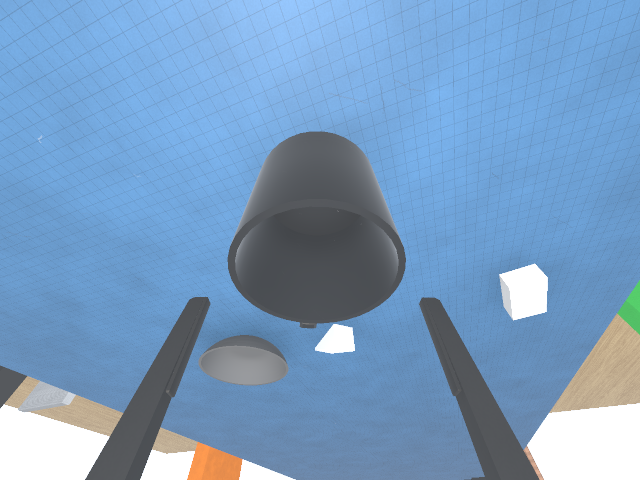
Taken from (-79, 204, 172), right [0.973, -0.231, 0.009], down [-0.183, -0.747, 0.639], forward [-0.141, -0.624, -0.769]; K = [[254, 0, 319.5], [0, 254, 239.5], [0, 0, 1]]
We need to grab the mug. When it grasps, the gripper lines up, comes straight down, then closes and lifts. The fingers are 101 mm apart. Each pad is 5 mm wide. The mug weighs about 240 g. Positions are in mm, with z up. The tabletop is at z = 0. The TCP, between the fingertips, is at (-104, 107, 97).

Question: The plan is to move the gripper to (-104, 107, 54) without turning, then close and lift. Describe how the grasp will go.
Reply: It's held firmly, and lifts cleanly.

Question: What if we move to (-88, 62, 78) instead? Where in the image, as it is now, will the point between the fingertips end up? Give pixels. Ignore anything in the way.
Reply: (357, 314)

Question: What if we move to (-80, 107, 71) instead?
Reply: (357, 254)
